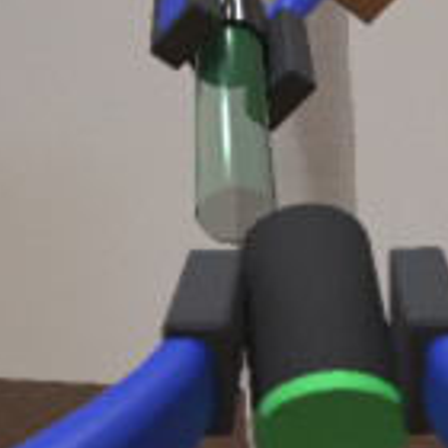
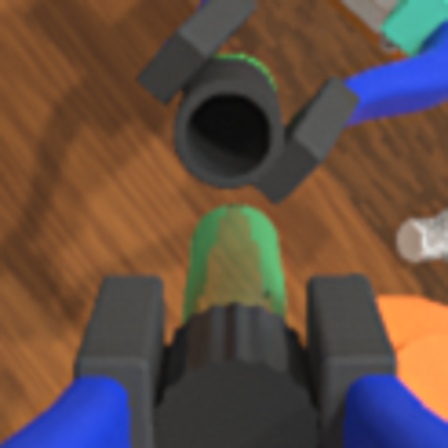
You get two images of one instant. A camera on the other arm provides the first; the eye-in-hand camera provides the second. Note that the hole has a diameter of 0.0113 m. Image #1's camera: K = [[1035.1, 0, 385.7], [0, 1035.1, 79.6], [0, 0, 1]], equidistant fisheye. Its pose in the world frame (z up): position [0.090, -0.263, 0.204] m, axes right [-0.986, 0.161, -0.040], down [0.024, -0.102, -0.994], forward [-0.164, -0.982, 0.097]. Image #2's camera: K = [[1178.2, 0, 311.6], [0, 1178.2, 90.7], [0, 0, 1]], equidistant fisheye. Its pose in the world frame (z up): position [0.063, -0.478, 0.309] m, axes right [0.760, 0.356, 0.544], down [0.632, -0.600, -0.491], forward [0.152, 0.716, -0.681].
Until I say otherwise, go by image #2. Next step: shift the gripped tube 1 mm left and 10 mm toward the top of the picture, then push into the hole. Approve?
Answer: Yes. It's already straight, so go ahead.
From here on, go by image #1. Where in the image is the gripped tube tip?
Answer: (236, 216)
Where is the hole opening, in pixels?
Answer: (305, 251)
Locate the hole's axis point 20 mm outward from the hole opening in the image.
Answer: (290, 143)
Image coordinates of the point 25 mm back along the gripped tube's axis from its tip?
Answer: (230, 104)
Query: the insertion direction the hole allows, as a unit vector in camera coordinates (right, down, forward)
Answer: [0.15, 0.55, -0.82]
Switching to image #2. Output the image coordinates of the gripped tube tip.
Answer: (234, 245)
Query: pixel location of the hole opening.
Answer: (228, 135)
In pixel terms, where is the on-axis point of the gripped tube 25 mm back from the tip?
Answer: (235, 317)
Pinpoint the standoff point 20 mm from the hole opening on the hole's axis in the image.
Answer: (227, 170)
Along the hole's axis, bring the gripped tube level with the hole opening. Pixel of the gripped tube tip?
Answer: (234, 212)
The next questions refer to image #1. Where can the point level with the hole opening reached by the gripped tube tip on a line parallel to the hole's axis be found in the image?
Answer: (241, 301)
